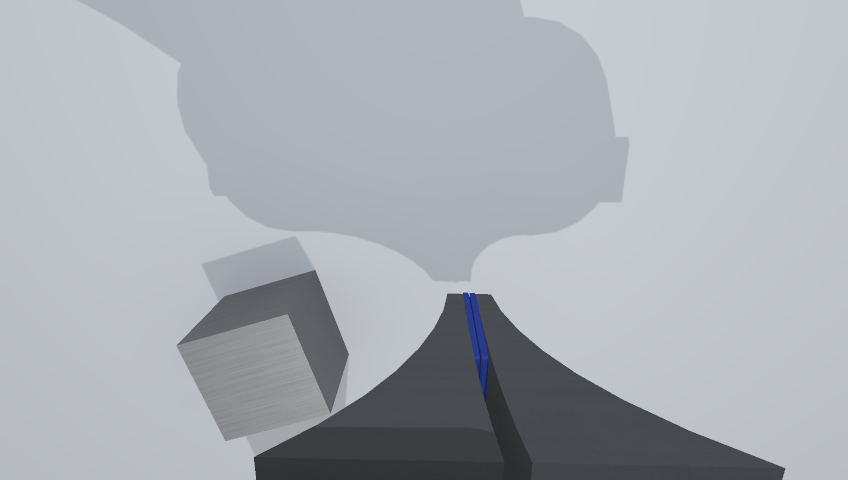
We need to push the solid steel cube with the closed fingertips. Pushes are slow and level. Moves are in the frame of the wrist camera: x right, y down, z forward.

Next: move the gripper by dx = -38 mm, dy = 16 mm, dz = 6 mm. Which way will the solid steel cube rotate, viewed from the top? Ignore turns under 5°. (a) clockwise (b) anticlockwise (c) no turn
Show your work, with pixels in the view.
The push goes from (467, 316) to (316, 374).
In the view, it goes mostly left.
The center of mass is at (273, 350). Projected to the push's height, it's at (265, 362).
The push's line passes below the center of mass.
Pushing left, below the center of mass, turns it clockwise.
Answer: a

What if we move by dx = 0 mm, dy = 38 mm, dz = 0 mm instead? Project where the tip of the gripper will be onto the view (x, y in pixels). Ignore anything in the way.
(467, 473)

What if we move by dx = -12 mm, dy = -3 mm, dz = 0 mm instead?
(417, 305)

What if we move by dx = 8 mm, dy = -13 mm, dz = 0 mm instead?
(499, 263)

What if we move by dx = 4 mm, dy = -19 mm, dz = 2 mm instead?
(481, 239)
